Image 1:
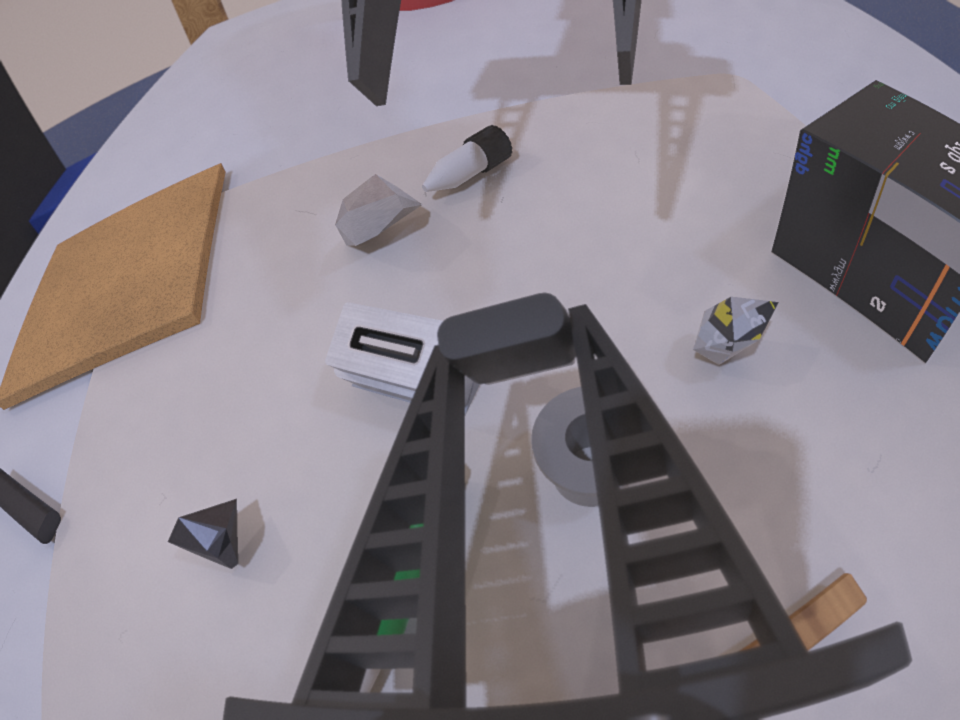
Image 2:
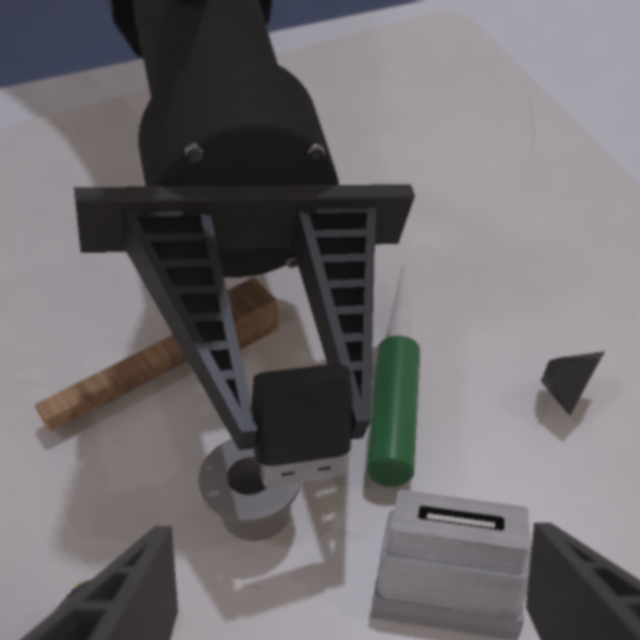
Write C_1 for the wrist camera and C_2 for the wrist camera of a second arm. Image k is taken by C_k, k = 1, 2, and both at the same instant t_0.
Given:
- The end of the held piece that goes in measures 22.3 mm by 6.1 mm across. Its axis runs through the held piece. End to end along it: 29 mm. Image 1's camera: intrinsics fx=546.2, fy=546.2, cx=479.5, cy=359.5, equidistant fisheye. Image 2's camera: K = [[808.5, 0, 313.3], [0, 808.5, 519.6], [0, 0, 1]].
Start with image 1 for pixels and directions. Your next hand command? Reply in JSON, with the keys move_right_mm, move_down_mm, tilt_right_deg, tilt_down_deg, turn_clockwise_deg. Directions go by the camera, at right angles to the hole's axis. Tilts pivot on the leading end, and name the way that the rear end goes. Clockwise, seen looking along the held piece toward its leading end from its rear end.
{"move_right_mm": -41.7, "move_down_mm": -10.7, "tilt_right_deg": -2, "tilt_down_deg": -1, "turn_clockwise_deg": 27}
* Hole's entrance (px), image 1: (385, 344)
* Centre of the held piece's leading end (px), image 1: (527, 363)
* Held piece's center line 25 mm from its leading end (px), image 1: (504, 332)
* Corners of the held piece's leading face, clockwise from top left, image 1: (480, 362), (570, 340), (576, 364), (484, 386)
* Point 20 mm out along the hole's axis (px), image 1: (349, 321)
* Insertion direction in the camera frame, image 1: [0.29, 0.25, 0.92]
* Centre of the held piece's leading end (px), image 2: (303, 476)
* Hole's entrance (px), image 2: (461, 517)
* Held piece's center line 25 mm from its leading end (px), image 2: (302, 391)
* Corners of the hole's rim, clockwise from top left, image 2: (419, 505), (504, 516), (504, 531), (417, 519)
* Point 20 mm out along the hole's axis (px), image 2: (472, 453)
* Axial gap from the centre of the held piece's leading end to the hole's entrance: 7.7 mm
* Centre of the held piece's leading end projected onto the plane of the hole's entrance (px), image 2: (302, 499)
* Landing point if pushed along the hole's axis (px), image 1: (534, 370)
